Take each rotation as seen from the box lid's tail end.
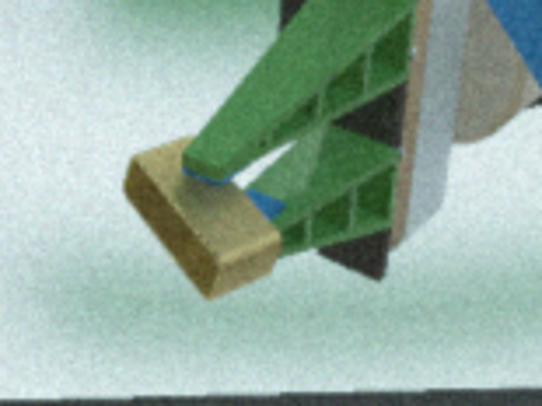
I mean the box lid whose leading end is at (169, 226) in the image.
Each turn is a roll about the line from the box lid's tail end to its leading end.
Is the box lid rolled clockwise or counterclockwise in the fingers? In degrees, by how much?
Counterclockwise, 18.2 degrees

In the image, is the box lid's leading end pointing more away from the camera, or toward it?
Toward

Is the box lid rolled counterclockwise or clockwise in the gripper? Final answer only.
Counterclockwise
